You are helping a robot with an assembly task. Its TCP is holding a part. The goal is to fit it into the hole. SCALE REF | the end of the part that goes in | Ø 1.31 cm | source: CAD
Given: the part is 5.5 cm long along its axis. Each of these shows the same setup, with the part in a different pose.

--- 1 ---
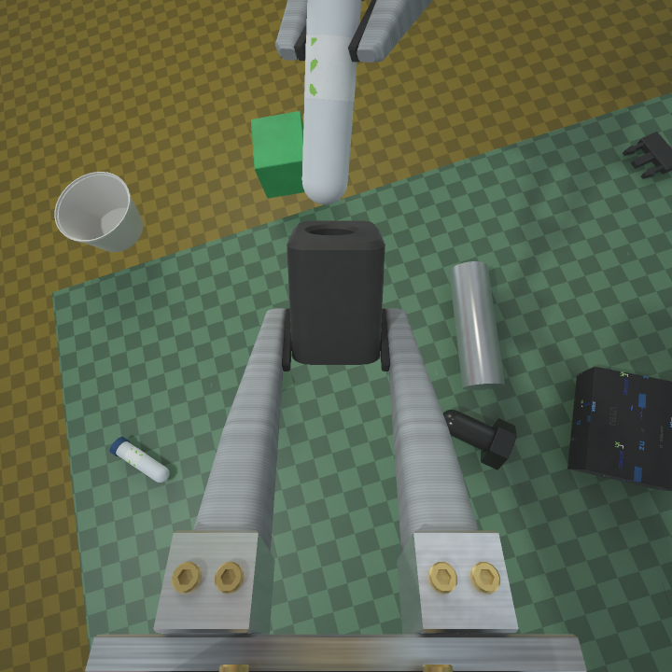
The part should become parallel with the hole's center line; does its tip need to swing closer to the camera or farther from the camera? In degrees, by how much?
2° closer

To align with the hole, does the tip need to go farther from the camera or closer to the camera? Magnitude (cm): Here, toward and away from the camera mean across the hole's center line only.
0.15 cm closer

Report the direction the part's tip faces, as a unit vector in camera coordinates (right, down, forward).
[-0.07, 0.89, 0.46]

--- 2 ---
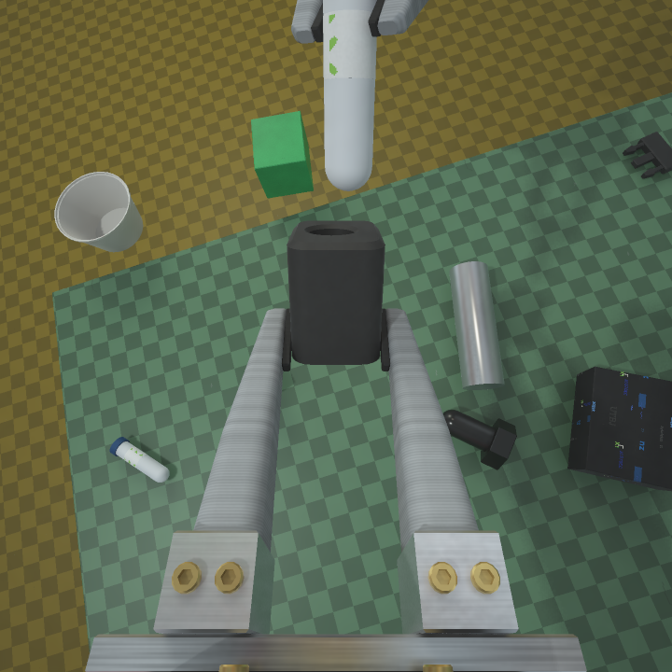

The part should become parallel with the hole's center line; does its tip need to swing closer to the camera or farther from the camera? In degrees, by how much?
0°

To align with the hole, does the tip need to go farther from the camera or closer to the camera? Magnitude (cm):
0.20 cm farther

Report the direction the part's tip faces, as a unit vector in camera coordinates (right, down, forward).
[0.00, 0.90, 0.43]

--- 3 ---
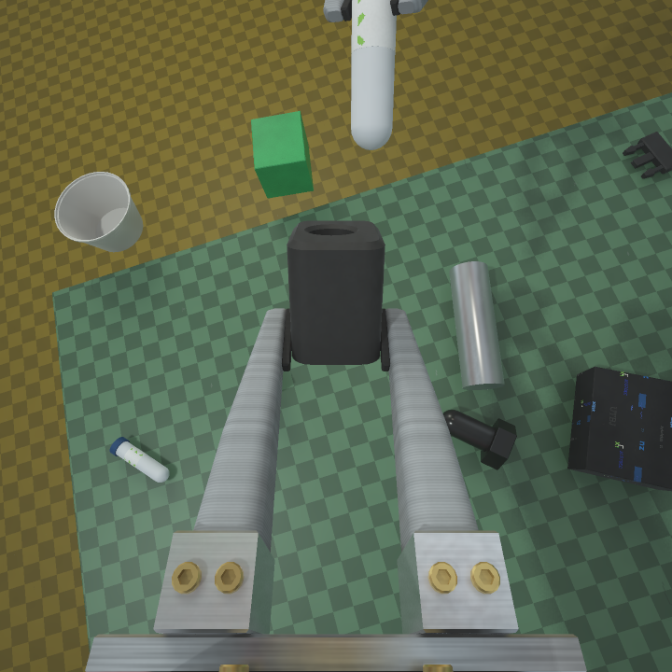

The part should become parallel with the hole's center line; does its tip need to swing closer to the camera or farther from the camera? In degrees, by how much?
8° farther

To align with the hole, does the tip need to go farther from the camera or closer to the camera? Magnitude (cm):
2.19 cm closer

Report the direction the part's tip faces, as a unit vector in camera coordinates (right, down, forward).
[0.00, 0.95, 0.30]

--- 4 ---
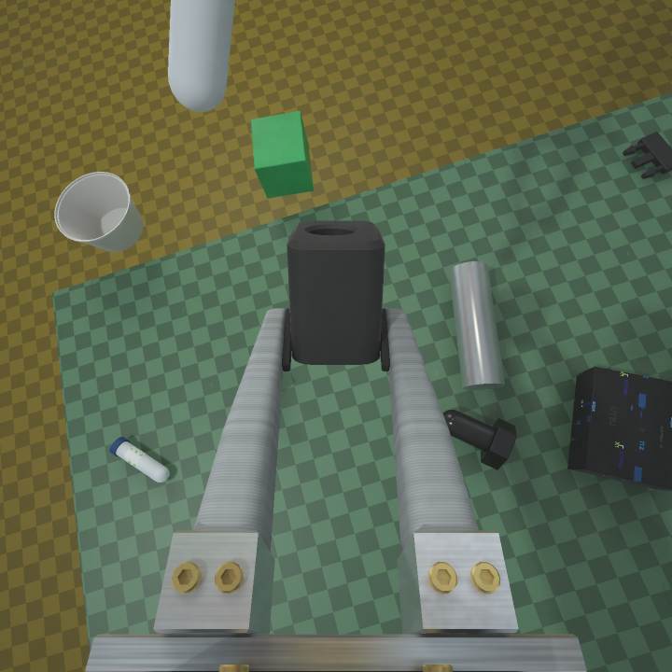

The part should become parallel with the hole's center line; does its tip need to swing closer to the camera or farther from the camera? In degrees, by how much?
10° closer

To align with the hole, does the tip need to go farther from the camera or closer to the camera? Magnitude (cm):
0.62 cm farther

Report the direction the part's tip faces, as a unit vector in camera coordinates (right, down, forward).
[-0.25, 0.81, 0.54]

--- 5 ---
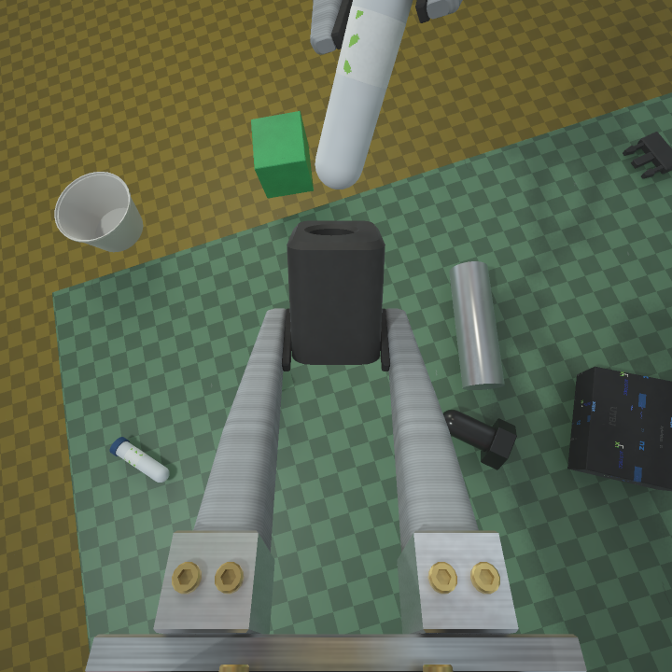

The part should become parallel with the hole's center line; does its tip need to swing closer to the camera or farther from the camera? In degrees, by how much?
8° closer

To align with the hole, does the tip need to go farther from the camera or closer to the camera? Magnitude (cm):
0.25 cm farther

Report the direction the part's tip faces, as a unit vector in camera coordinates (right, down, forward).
[-0.27, 0.80, 0.53]

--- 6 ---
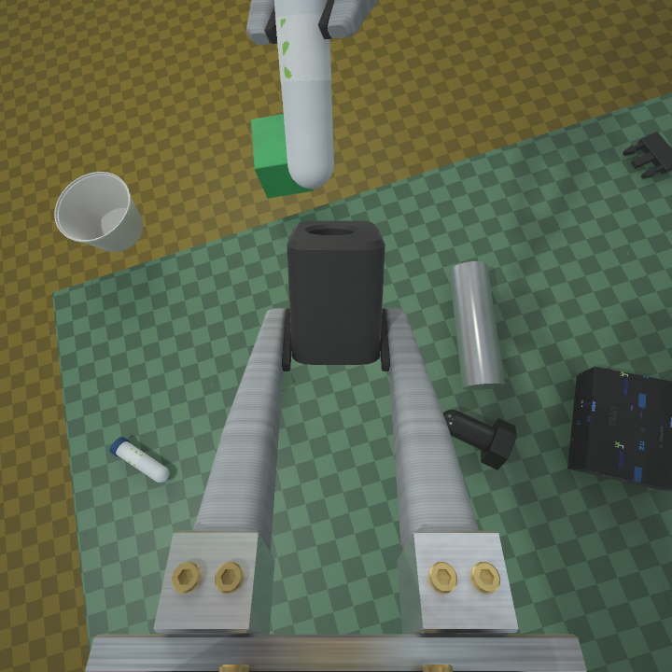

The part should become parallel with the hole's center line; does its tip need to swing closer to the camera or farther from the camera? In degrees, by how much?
5° closer

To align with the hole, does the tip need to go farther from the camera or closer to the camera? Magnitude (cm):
0.30 cm closer

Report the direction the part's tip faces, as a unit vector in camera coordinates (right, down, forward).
[0.03, 0.86, 0.50]

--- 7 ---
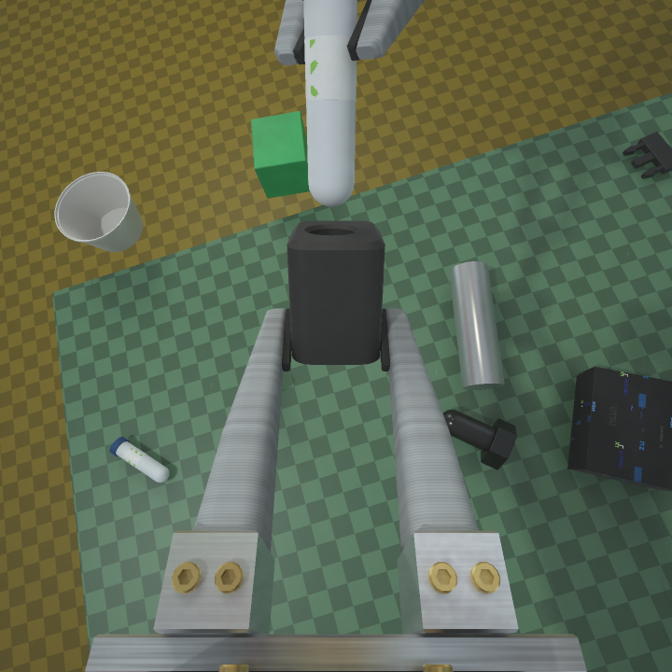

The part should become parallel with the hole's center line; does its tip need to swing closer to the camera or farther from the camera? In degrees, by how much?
0°

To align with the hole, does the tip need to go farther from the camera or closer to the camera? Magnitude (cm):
0.00 cm

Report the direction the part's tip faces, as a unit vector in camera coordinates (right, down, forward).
[0.00, 0.90, 0.43]

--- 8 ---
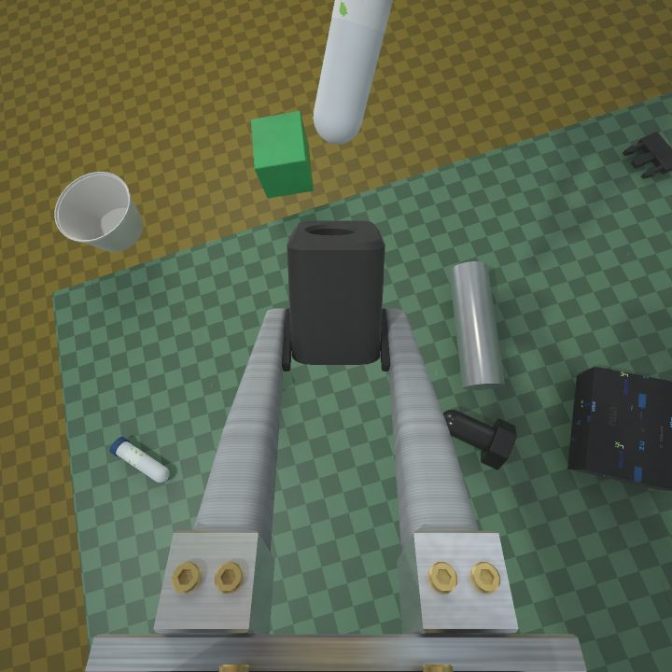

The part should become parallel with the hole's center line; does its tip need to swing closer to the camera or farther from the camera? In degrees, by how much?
8° closer

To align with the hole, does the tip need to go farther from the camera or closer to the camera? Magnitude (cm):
0.03 cm farther

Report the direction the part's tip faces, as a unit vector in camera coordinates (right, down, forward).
[-0.24, 0.81, 0.53]
